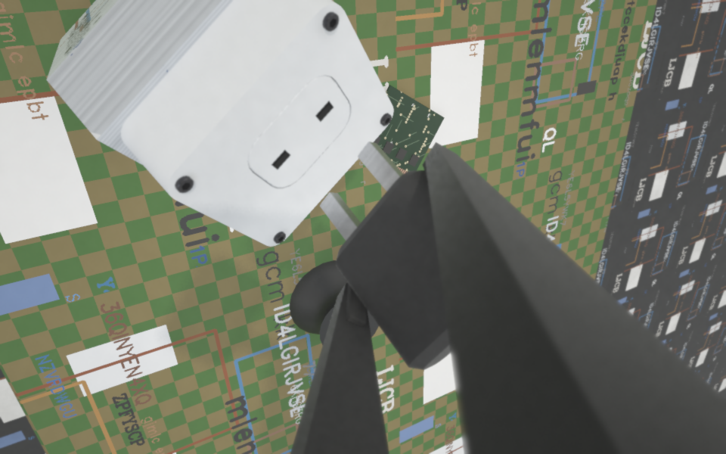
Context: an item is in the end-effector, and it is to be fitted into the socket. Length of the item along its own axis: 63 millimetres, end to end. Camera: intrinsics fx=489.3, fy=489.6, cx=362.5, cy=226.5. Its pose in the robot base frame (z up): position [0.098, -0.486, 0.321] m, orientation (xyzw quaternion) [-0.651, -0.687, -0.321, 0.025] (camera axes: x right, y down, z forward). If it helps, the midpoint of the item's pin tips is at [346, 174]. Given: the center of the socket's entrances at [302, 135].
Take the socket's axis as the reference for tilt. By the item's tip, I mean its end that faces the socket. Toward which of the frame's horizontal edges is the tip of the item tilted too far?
Toward the top edge

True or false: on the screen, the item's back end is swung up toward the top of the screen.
False

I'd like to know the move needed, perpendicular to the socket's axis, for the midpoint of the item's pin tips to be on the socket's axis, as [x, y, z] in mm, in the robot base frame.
[-2.5, -2.8, 2.0]

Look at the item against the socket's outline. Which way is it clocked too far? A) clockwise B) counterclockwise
B

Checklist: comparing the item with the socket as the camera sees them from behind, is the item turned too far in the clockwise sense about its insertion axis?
No

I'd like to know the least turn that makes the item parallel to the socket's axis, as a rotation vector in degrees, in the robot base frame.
[-5, -6, 4]

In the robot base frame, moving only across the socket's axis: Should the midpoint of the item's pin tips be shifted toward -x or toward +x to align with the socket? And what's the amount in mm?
-x, 2 mm

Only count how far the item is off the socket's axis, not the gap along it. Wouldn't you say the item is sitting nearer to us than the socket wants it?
No

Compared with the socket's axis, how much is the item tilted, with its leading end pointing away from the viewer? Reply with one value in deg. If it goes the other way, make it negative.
0.4

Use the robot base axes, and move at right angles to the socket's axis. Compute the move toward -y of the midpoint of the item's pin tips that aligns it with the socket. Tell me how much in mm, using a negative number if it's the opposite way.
3
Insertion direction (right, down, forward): [-0.67, -0.61, 0.42]
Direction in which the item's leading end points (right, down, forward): [-0.56, -0.72, 0.41]
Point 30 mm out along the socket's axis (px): [362, 186]
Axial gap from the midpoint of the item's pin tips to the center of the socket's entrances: 20 mm
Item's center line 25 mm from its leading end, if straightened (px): [400, 220]
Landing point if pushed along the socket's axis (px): [307, 141]
